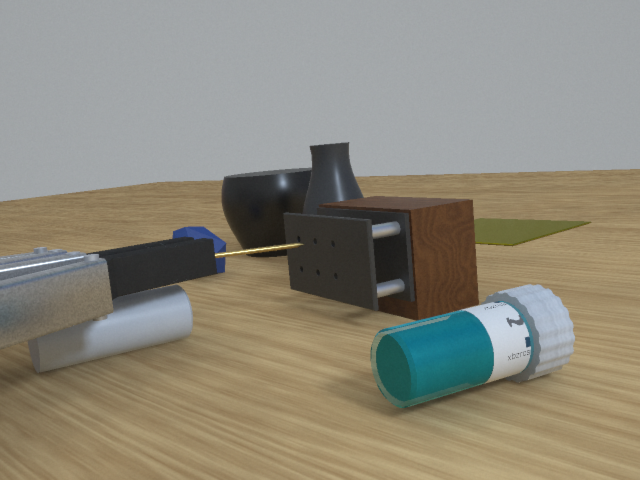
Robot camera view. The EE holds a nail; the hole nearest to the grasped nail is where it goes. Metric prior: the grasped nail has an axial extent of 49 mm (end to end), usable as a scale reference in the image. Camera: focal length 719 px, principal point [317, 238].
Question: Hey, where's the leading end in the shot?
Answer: [304, 244]
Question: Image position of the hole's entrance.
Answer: [314, 241]
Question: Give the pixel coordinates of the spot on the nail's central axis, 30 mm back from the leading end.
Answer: [226, 254]
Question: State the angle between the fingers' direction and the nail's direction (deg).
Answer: 24°
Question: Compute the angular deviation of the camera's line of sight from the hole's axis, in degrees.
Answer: 59°
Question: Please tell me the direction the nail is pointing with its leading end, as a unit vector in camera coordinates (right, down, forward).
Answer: [0.96, -0.12, 0.25]
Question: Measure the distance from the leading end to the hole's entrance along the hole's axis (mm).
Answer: 6 mm
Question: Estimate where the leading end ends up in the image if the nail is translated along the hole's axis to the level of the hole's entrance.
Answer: [317, 241]
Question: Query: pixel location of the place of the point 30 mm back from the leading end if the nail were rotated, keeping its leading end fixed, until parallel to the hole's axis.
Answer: [234, 257]
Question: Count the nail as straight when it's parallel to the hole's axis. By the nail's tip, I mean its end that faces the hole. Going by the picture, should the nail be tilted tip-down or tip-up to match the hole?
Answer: tip-up
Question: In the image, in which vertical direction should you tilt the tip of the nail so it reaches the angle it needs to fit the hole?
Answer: Up
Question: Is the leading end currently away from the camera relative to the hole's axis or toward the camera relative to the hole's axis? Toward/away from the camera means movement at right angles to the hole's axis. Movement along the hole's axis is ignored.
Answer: toward
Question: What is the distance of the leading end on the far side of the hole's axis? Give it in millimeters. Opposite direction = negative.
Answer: -2
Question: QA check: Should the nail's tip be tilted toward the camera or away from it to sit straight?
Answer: The tip should be tilted 17° away from the camera.
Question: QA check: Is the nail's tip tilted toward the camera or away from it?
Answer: The tip is tilted 17° toward the camera.
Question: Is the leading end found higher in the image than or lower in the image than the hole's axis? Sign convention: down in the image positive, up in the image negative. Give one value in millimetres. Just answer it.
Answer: 0
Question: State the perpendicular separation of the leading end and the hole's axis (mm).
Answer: 2 mm
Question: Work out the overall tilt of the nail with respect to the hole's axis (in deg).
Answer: 17°
